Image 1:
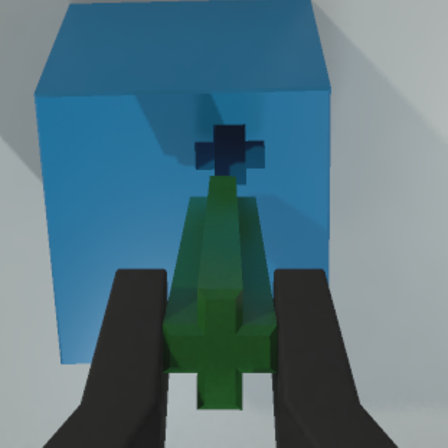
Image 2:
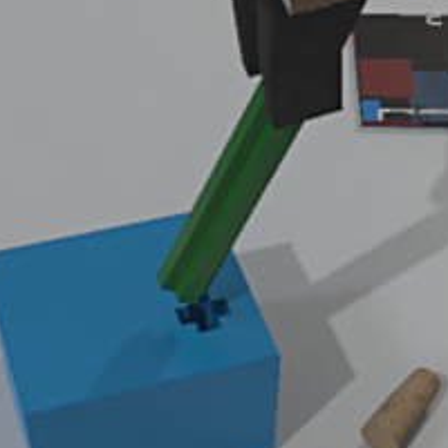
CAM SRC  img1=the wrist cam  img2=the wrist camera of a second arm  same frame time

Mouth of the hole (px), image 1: [229, 155]
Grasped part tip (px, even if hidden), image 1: [222, 209]
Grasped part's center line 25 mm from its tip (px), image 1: [222, 238]
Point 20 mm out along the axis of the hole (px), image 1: [230, 215]
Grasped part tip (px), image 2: [179, 288]
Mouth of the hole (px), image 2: [203, 311]
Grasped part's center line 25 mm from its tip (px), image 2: [217, 219]
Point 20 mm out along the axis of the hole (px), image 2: [202, 260]
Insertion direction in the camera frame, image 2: [-0.03, 0.60, 0.80]
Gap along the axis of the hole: 9.5 mm
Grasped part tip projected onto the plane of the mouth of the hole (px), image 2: [179, 312]
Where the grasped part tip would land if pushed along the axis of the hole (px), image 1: [222, 180]
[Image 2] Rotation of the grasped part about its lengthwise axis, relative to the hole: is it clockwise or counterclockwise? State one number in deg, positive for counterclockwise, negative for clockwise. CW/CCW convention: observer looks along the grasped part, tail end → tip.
-2
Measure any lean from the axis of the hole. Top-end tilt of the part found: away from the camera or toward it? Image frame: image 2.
The top end is tilted 7° away from the camera.
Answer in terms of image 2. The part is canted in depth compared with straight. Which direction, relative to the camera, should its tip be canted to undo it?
Away from the camera
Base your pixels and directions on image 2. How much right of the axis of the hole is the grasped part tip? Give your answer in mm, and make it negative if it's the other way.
-6.5
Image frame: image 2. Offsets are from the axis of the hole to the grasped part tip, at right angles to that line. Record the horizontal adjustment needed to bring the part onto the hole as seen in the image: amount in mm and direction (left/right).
6.5 mm right
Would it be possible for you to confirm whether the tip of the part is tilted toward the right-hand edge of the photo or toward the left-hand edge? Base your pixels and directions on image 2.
It is tilted toward the left-hand edge.
